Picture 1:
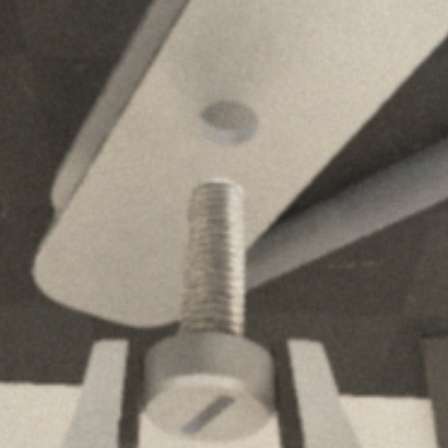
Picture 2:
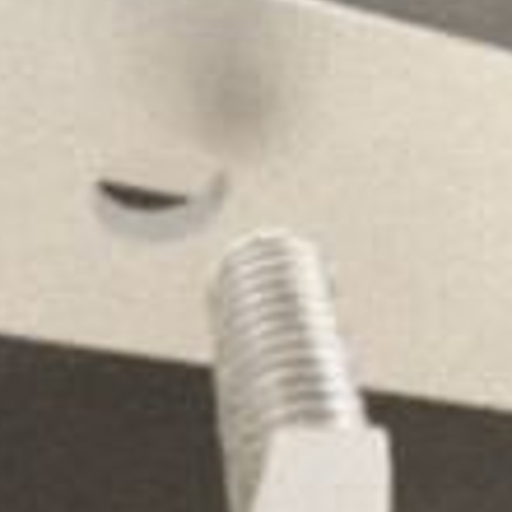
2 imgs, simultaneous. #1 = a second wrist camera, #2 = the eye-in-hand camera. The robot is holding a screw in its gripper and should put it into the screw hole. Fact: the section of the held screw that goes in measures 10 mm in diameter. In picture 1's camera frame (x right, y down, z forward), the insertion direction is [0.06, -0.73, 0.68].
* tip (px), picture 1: (217,196)
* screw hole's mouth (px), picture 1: (228,124)
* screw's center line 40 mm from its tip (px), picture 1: (207,404)
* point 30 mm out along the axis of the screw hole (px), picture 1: (223,256)
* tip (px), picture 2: (268,274)
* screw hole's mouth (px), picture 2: (161,192)
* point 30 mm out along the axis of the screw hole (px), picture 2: (186,482)
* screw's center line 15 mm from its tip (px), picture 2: (293,420)
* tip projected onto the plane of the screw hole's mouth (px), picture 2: (253,188)
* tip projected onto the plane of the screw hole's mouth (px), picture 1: (219,153)

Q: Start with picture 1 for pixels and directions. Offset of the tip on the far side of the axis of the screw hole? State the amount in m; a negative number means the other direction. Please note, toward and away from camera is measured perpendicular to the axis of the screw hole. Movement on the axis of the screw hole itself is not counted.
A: 0.008

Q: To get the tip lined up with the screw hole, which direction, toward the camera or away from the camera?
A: toward

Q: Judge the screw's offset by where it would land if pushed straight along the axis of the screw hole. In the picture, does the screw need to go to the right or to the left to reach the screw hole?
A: It needs to go to the right.
